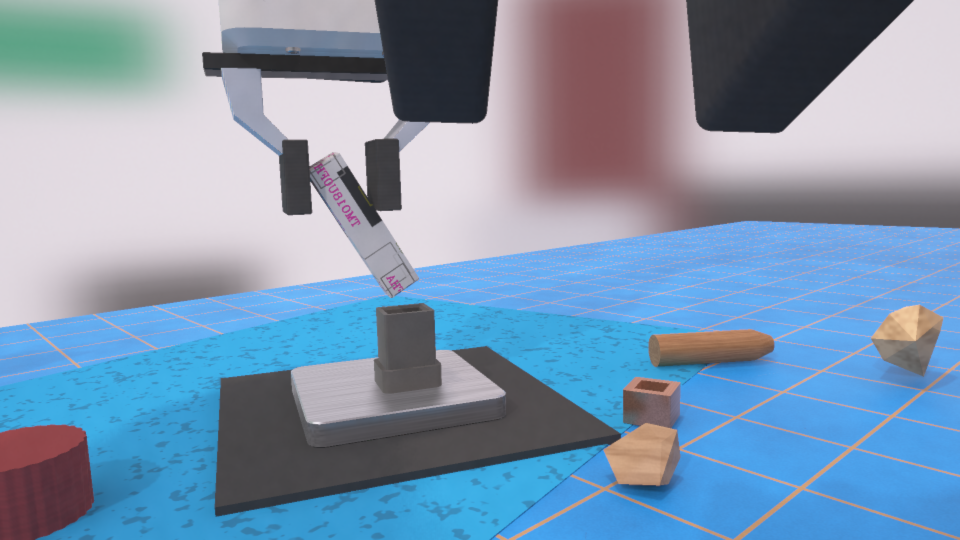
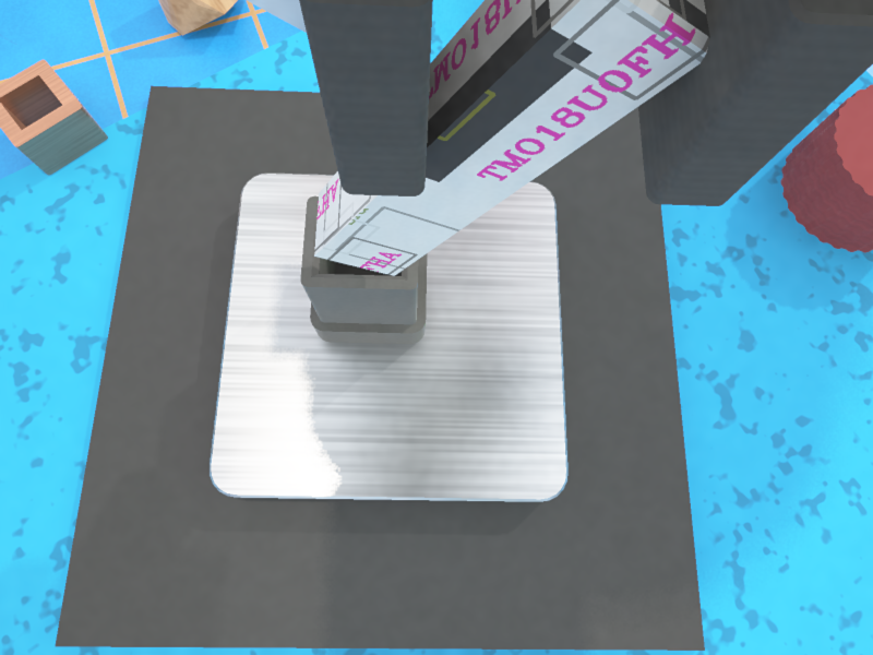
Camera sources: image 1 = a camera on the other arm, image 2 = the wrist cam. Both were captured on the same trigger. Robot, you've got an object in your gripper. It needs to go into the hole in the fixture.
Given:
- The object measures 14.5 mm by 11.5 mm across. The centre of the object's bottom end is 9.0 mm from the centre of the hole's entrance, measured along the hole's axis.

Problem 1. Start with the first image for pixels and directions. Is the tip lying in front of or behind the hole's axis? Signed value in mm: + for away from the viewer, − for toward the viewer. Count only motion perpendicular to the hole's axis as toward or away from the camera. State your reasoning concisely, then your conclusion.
The first image: tip at (402, 286), hole at (404, 308)
The second image: tip at (355, 237), hole at (361, 242)
Let g be the gap along the axis, d the offset away from the first image's camera, and s the offset to the right in the first image
s ≈ -0.6 mm
In the first image it looks 9.4 mm out along the axis: 0.98 g + 0.2 d = 9.4
In the second image it looks 1.0 mm out along the axis: 0.41 g - 0.82 d + 0.41 s = 1.0
Solving: g = 9.0 mm, d = 3.0 mm
Answer: 3.0
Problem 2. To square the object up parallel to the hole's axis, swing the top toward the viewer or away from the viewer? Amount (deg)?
11° away
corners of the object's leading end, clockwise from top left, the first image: (387, 293), (411, 276), (418, 280), (392, 297)
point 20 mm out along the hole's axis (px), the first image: (402, 261)
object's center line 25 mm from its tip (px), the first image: (370, 238)
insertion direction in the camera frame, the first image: [0.03, 0.99, 0.14]
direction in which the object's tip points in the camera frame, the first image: [0.48, 0.81, 0.34]
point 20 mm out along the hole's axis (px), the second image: (350, 188)
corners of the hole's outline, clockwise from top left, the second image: (322, 210), (403, 213), (401, 273), (317, 271)
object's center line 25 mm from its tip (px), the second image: (434, 166)
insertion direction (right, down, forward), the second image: [-0.04, 0.27, 0.96]
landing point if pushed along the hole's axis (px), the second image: (359, 257)
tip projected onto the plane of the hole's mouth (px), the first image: (403, 307)
